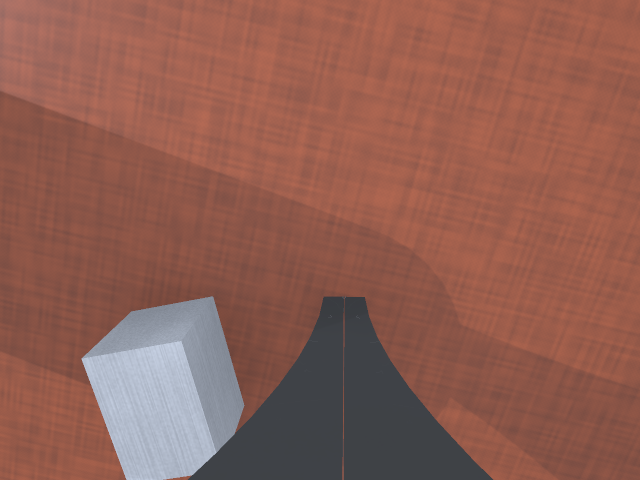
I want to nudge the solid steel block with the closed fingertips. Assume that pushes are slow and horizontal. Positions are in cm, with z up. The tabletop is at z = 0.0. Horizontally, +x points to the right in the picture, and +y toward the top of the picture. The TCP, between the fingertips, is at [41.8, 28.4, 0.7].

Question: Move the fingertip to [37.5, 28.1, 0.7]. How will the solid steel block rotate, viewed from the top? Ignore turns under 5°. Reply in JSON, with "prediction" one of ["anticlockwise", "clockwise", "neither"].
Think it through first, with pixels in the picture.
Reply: The push goes from [344, 316] to [194, 322].
In the picture, it goes mostly left.
The center of mass is at [173, 385]. Projected to the push's height, it's at [182, 370].
The push's line passes above the center of mass.
Pushing left, above the center of mass, turns it counterclockwise.
Answer: {"prediction": "anticlockwise"}

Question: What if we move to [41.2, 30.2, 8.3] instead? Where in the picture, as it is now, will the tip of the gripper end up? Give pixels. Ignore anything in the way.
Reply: [294, 440]

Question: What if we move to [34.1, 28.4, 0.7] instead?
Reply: [76, 310]
